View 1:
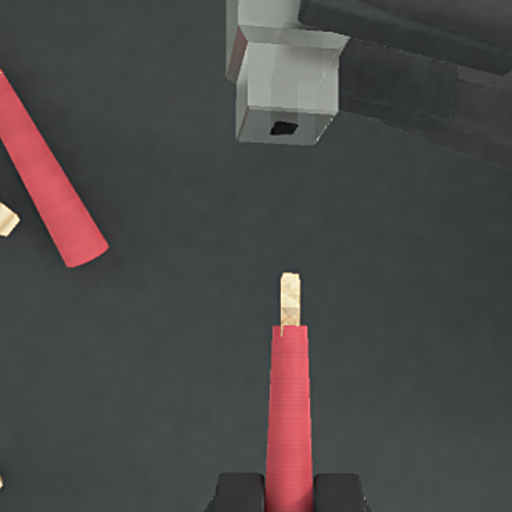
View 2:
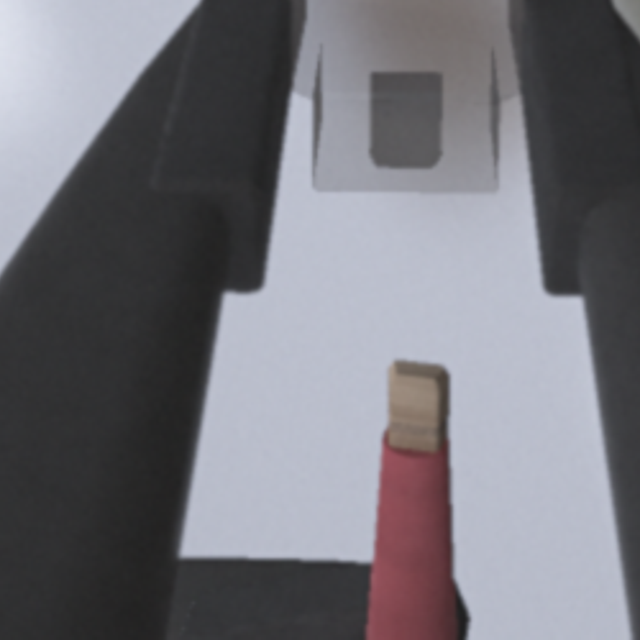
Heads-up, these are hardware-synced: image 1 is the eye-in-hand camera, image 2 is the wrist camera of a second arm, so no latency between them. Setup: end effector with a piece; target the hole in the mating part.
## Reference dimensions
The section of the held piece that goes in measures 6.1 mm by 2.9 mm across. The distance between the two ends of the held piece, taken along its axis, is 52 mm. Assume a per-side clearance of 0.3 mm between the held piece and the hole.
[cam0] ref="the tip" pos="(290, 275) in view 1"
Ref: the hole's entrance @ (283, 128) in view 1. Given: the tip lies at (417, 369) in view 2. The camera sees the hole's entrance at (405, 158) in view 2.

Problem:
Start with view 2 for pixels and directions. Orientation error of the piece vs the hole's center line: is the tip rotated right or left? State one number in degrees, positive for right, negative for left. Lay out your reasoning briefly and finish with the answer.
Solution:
Tip at (417, 369)
30 mm back along its center line: (412, 620)
If it were straight, that would be at (413, 620)
The difference has a component of 0.9 px left
At about 9.83 px/mm, that's 0.9 / 9.83 = 0.1 mm
Its back end leans asin(0.1 / 30) = 0° that way
Answer: 0

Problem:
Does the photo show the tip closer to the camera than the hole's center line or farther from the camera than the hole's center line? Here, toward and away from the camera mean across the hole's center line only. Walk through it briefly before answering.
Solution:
View 2: tip at (417, 369), hole at (405, 158)
View 1: tip at (290, 275), hole at (283, 128)
Let g be the gap along the axis, d the offset away from view 2's camera, and s the offset to the right in view 2
s ≈ 1.4 mm
In view 2 it looks 19.6 mm out along the axis: 0.88 g - 0.48 d = 19.6
In view 1 it looks 1.1 mm across the axis (right is positive): -0.99 d - 0.16 s = 1.1
Solving: g = 21.5 mm, d = -1.3 mm
Answer: closer

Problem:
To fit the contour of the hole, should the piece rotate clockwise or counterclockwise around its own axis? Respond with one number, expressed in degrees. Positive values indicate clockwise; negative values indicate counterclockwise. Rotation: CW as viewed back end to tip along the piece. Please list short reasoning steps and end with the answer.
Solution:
Across its tip, its midline runs from (393, 366) to (442, 372)
Matched to the hole, that would run from (392, 368) to (442, 369)
So it's rolled about 10° counterclockwise
Answer: 10
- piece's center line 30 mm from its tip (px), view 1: (289, 467)
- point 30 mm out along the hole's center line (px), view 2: (401, 432)
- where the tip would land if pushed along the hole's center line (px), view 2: (420, 166)
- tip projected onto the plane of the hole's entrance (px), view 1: (291, 132)
